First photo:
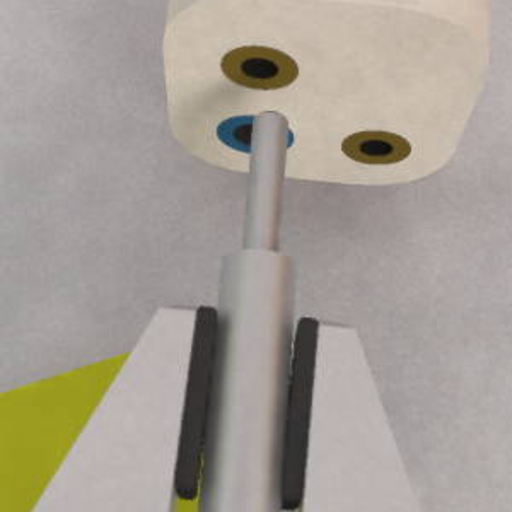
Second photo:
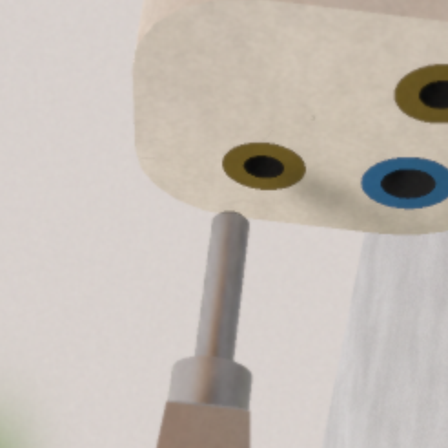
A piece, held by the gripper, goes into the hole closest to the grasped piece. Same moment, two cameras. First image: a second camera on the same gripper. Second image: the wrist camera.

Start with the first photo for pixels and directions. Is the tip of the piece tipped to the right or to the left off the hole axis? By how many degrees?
1° left
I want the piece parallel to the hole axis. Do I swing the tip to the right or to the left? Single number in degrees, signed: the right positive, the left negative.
1
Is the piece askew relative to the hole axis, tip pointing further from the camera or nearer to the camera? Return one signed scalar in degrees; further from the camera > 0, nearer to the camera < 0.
1
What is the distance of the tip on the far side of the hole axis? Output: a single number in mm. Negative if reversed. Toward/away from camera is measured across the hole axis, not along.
-3
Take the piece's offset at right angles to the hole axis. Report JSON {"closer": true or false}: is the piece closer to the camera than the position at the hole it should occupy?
{"closer": true}
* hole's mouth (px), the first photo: [259, 68]
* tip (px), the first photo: [271, 117]
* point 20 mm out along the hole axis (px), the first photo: [242, 222]
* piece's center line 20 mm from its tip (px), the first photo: [258, 281]
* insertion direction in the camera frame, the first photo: [0.09, -0.93, 0.36]
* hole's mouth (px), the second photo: [263, 166]
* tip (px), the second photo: [231, 218]
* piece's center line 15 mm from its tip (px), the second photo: [215, 346]
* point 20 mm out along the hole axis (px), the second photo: [246, 331]
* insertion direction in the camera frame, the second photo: [0.10, -0.93, 0.36]
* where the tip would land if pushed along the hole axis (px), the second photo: [238, 153]
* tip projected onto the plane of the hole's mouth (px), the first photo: [277, 56]
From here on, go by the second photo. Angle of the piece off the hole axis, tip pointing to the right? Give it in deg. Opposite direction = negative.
0
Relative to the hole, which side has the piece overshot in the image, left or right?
Left
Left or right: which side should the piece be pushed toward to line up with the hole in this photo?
right
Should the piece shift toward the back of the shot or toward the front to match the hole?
Toward the back
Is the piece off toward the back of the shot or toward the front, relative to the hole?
Toward the front
